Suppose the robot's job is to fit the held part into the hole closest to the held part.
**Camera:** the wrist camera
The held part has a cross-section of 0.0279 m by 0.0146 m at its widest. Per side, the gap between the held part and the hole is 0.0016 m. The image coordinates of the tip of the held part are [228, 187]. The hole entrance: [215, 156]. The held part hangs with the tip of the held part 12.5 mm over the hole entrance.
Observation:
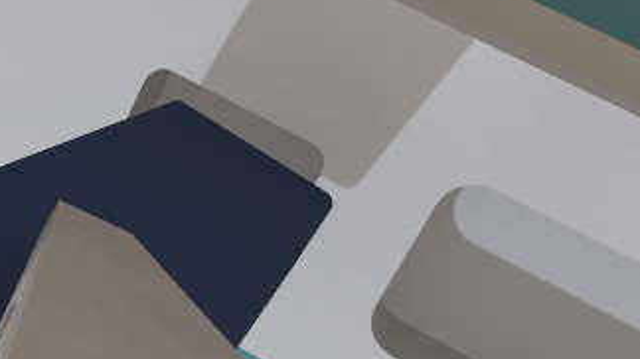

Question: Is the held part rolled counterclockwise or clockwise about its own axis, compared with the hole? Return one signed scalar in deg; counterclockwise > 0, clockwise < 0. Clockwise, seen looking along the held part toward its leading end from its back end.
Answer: -4
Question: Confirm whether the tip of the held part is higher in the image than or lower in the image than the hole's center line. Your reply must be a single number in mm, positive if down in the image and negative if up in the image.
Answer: 2.1
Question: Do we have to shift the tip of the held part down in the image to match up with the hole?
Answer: No
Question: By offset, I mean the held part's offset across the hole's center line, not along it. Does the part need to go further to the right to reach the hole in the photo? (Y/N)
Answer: N
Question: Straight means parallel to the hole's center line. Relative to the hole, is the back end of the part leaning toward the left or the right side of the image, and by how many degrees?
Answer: Toward the left side, 2 degrees
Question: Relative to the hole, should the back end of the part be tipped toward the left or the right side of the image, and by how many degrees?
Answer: Toward the right side, 2 degrees
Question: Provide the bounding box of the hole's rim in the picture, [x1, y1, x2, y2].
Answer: [107, 61, 332, 251]
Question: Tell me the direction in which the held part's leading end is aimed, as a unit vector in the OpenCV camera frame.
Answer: [0.36, -0.18, 0.92]
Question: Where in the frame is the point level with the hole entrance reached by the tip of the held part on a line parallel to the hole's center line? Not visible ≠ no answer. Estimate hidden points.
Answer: [243, 171]
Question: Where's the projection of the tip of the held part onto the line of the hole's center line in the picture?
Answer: [198, 171]
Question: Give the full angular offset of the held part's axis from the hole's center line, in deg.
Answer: 2
